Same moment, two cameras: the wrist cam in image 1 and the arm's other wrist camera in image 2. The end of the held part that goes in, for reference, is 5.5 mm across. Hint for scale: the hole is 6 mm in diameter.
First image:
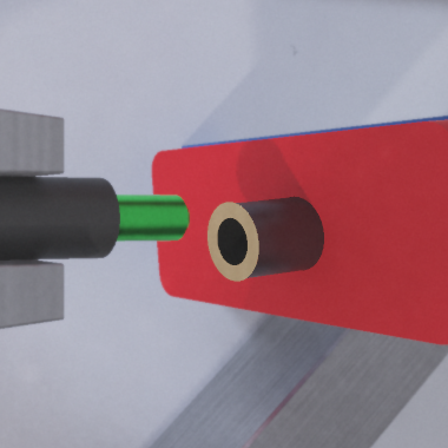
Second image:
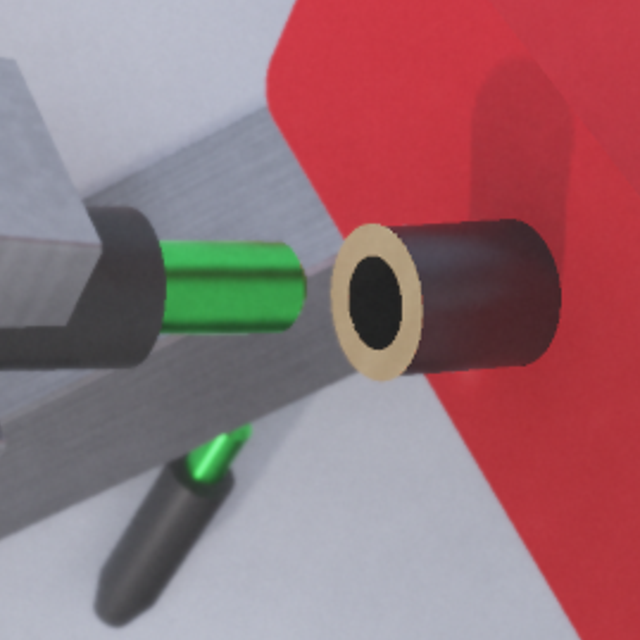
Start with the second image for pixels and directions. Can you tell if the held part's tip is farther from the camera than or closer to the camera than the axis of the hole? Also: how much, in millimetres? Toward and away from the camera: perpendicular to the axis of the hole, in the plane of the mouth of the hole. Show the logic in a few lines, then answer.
The second image: tip at (288, 287), hole at (375, 302)
The first image: tip at (180, 217), hole at (232, 241)
Let g be the gap along the axis, d the offset away from the second image's camera, and s the offset downward in the second image
s ≈ -1.3 mm
In the second image it looks 4.8 mm out along the axis: 0.84 g + 0.54 d = 4.8
In the first image it looks -3.6 mm across the axis (down is positive): 0.68 d + 0.73 s = -3.6
Solving: g = 8.2 mm, d = -3.9 mm
So: 3.9 mm closer
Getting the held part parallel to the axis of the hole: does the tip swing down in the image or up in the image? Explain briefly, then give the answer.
Tip at (288, 287)
10 mm back along its center line: (139, 287)
If it were straight, that would be at (134, 297)
The difference has a component of 10.0 px up in the image
At about 17.27 px/mm, that's 10.0 / 17.27 = 0.6 mm
Its tail end leans asin(0.6 / 10) = 3° that way, so its tip points down in the image
So: Up
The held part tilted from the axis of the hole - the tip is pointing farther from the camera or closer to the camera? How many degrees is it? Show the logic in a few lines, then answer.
If it were straight, the held part would be seen about 60° from end-on
It's seen about 56° from end-on
Its tail end leans 60 - 56 = 4° closer to the camera, so its tip points farther from the camera
So: 4 degrees farther
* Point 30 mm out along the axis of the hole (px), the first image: (12, 268)
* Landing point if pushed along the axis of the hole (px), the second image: (409, 278)
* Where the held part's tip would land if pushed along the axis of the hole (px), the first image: (237, 211)
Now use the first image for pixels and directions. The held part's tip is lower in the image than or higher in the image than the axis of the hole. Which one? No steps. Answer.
Higher
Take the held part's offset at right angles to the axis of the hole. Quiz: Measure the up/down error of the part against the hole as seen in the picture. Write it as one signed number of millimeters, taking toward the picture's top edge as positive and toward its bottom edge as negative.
+3.6 mm
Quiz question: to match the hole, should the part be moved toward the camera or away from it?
Away from it
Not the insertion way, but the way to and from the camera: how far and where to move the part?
1.8 mm farther from the camera
